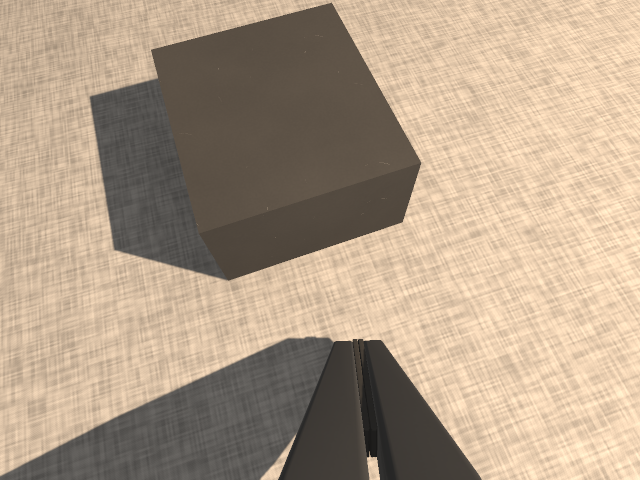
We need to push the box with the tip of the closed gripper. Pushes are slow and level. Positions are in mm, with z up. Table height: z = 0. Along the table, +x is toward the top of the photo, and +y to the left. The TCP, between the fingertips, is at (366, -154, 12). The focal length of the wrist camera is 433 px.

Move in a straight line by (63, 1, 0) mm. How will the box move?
It slides, and turns counterclockwise by about 10° (seen from above).

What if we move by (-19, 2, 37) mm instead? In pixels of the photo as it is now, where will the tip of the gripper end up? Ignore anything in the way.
(359, 398)

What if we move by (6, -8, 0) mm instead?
(380, 332)

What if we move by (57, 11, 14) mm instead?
(326, 188)

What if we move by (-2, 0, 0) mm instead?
(358, 357)

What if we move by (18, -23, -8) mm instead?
(414, 307)

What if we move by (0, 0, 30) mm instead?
(363, 329)
